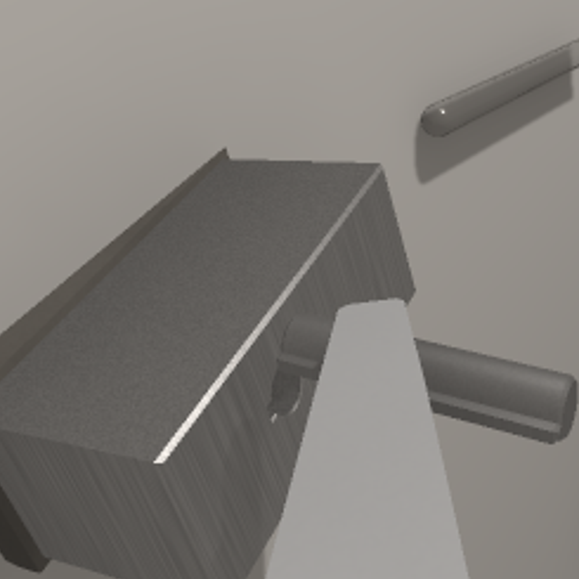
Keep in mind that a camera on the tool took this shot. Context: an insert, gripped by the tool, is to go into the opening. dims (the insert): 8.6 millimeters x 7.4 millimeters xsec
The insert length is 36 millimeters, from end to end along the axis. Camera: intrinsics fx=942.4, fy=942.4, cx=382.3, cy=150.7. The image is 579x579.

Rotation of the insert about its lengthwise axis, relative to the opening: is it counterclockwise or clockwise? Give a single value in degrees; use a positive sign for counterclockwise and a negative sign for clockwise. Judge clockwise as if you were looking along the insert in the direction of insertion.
-4
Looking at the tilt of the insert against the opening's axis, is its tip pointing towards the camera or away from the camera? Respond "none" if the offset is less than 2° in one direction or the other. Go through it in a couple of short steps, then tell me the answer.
Tip at (294, 340)
30 mm back along its center line: (518, 396)
If it were straight, that would be at (518, 369)
The difference has a component of 4.3 px away from the camera
At about 2.8 px/mm, that's 4.3 / 2.8 = 1.5 mm
Its tail end leans asin(1.5 / 30) = 3° that way, so its tip points towards the camera
=> towards
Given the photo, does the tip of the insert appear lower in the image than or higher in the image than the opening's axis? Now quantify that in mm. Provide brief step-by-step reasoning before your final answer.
Tip at (294, 340), opening at (287, 387)
Gap along the axis ≈ 7.6 mm
Pushed straight in, it lands at (245, 333)
Its miss has a component of 47.6 px up in the image
Scale that way ≈ 7.53 px/mm
Offset = 47.6 / 7.53 = 6.3 mm
=> higher, 6.3 mm
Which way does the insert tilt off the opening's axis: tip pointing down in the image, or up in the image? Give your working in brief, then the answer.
Tip at (294, 340)
30 mm back along its center line: (518, 396)
If it were straight, that would be at (518, 369)
The difference has a component of 26.5 px down in the image
At about 9.02 px/mm, that's 26.5 / 9.02 = 2.9 mm
Its tail end leans asin(2.9 / 30) = 6° that way, so its tip points up in the image
=> up
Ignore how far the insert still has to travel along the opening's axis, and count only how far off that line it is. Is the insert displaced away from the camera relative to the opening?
No
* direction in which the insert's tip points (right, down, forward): [-0.89, -0.13, 0.43]
